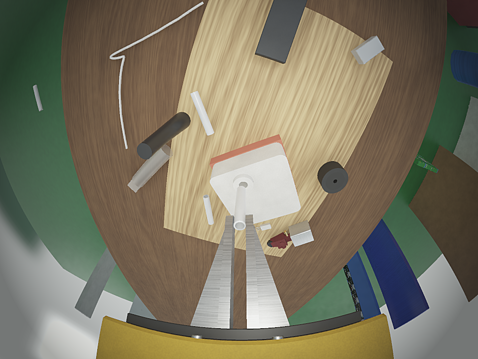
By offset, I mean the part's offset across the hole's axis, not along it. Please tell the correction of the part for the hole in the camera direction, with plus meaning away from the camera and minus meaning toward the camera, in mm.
+9 mm
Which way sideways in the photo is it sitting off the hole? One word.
left
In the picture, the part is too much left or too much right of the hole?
Too much left
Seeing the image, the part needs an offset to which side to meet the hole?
The right
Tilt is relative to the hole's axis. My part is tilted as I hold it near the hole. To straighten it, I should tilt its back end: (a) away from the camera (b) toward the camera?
a
